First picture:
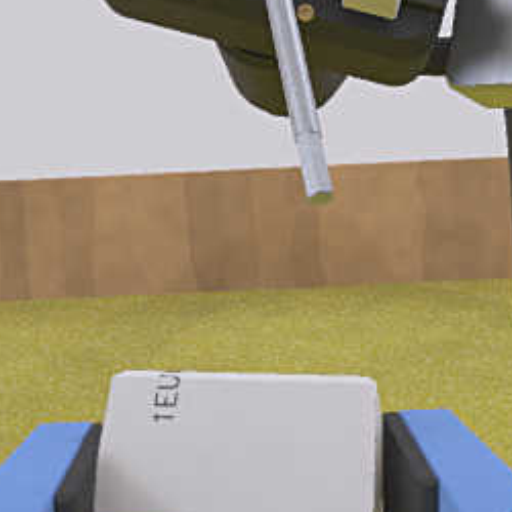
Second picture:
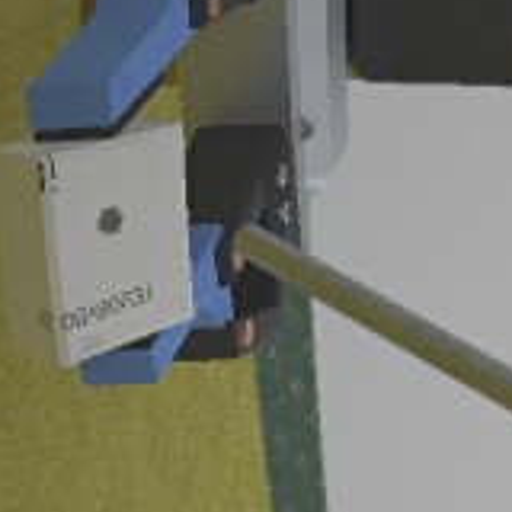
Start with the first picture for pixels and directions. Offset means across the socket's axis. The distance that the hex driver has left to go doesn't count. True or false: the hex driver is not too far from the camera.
True
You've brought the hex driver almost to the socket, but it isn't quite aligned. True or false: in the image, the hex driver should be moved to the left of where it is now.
True
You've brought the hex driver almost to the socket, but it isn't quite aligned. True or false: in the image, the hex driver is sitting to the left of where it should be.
False
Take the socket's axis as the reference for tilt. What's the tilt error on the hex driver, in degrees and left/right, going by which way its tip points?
14° right
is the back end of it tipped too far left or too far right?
left
